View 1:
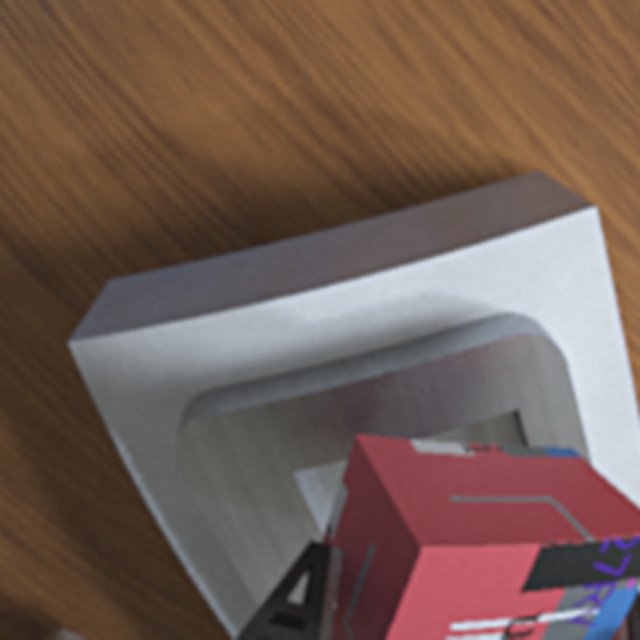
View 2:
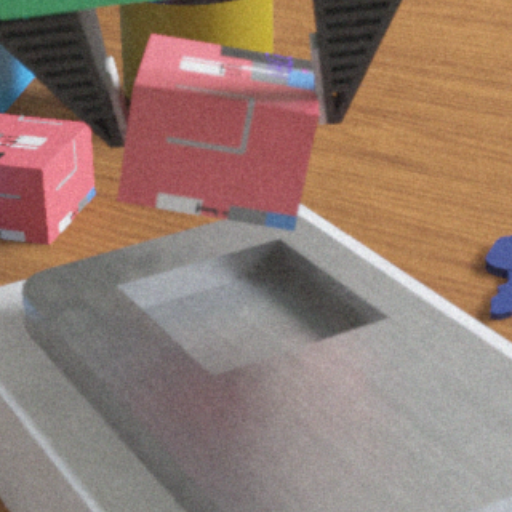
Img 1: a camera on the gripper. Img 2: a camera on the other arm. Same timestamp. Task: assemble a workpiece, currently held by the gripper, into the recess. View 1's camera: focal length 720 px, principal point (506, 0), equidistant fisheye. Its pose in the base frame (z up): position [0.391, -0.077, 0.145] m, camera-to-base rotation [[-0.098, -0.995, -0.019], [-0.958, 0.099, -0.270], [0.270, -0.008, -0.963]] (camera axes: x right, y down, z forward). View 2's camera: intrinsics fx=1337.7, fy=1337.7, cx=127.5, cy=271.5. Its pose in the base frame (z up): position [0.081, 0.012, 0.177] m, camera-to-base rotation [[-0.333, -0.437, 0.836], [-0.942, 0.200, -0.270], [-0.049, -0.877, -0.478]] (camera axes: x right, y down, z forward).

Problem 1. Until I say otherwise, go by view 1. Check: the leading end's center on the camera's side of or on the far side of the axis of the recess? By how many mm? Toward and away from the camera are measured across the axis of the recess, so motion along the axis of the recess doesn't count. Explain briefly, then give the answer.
View 1: leading end at (437, 536), recess at (437, 523)
View 2: leading end at (209, 183), recess at (249, 301)
Let g be the gap along the axis, d the offset away from view 1's camera, and s the offset to the right in view 1
s ≈ -0.6 mm
In view 1 it looks 1.9 mm out along the axis: 0.67 g + 0.74 d = 1.9
In view 2 it looks 24.3 mm out along the axis: 0.87 g - 0.44 d + 0.23 s = 24.3
Solving: g = 20.2 mm, d = -15.7 mm
Answer: 15.7 mm to the camera's side
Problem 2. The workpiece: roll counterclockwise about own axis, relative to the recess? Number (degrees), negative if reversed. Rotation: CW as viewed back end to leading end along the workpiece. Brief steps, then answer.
Across its leading end, its midline runs from (324, 531) to (535, 534)
Matched to the recess, that would run from (328, 578) to (540, 488)
So it's rolled about 33° clockwise
Answer: -33
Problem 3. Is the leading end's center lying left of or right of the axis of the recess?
left
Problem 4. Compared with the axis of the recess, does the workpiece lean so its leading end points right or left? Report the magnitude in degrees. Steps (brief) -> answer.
Leading end at (437, 536)
20 mm back along its center line: (497, 623)
If it were straight, that would be at (468, 629)
The difference has a component of 29.3 px right
At about 7.92 px/mm, that's 29.3 / 7.92 = 3.7 mm
Its back end leans asin(3.7 / 20) = 11° that way, so its leading end points left
Answer: 11 degrees left
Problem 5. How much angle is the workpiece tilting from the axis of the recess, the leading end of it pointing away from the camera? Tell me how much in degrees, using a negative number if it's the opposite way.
-2
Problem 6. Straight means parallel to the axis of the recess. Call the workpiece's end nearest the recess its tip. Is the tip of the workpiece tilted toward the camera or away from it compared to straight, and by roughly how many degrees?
Toward the camera, 2°
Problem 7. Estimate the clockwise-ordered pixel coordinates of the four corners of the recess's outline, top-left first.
(292, 472), (518, 408), (562, 556), (366, 615)
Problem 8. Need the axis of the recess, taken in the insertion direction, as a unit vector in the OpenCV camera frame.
[-0.27, 0.01, 0.96]
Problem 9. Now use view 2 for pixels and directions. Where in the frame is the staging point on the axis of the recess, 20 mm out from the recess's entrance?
(248, 213)
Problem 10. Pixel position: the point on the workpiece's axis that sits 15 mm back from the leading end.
(222, 114)
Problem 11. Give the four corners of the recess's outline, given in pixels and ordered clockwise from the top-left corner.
(116, 285), (279, 238), (389, 317), (213, 375)
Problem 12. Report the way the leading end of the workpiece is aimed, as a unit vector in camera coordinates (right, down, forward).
[-0.14, 0.89, 0.44]
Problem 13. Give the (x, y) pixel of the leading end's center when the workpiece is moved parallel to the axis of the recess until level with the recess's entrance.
(211, 269)
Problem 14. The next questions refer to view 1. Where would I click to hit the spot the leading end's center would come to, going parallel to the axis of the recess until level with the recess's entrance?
(414, 462)
